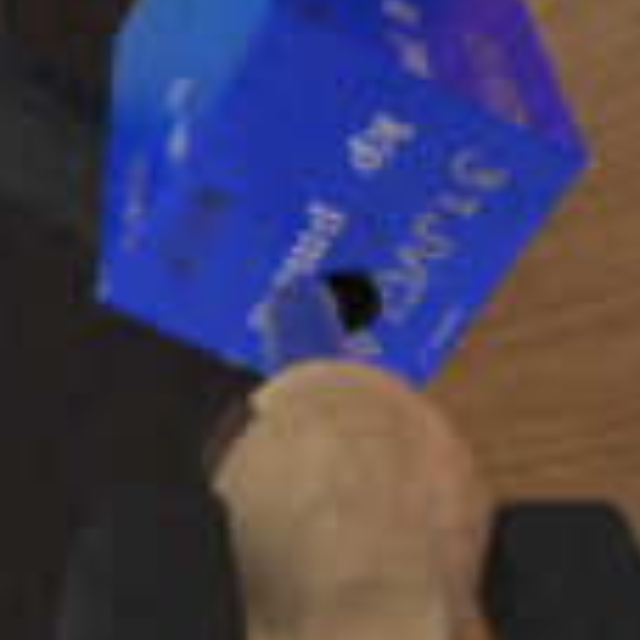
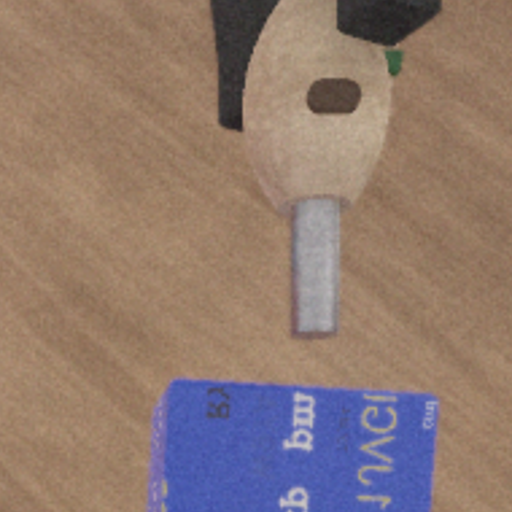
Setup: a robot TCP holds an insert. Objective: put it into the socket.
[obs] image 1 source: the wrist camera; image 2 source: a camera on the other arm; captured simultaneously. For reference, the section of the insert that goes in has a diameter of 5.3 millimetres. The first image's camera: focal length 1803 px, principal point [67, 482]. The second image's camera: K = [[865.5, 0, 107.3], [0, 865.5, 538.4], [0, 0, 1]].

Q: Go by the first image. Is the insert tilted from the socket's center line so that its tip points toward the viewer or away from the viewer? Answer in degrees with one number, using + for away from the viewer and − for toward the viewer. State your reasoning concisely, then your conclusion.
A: If it were straight, the insert would be seen about 31° from end-on
It's seen about 29° from end-on
Its back end leans 31 - 29 = 2° toward the viewer, so its tip points away from the viewer
Answer: 2

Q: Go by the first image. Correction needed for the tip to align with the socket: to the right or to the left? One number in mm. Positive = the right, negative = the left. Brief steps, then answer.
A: Tip at [297, 309], socket at [343, 302]
Gap along the axis ≈ 7.1 mm
Pushed straight in, it lands at [292, 260]
Its miss has a component of 45.2 px to the left
Scale that way ≈ 13.65 px/mm
Offset = 45.2 / 13.65 = 3.3 mm
Answer: 3.3

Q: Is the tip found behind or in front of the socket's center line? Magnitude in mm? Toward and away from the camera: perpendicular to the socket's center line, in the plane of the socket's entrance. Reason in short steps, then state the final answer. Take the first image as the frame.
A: The first image: tip at [297, 309], socket at [343, 302]
The second image: tip at [314, 335], socket at [311, 405]
Let g be the gap along the axis, d the offset away from the first image's camera, and s the offset to the right in the first image
s ≈ -3.3 mm
In the first image it looks -0.1 mm out along the axis: 0.51 g + 0.86 d + 0.02 s = -0.1
In the second image it looks 7.6 mm out along the axis: 0.99 g - 0.09 d - 0.07 s = 7.6
Solving: g = 7.1 mm, d = -4.2 mm
Answer: in front, 4.2 mm

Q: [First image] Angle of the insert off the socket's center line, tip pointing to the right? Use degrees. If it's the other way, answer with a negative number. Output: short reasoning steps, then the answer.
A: Tip at [297, 309]
30 mm back along its center line: [357, 563]
If it were straight, that would be at [326, 578]
The difference has a component of 33.0 px to the right
At about 17.79 px/mm, that's 33.0 / 17.79 = 1.9 mm
Its back end leans asin(1.9 / 30) = 4° that way, so its tip points to the left
Answer: -4
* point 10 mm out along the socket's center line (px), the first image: [353, 375]
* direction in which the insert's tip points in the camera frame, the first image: [-0.01, -0.56, 0.83]
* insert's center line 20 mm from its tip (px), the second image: [314, 152]
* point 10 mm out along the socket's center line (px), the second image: [317, 318]
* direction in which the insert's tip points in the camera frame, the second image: [0.00, 1.00, 0.02]
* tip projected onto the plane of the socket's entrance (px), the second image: [309, 399]
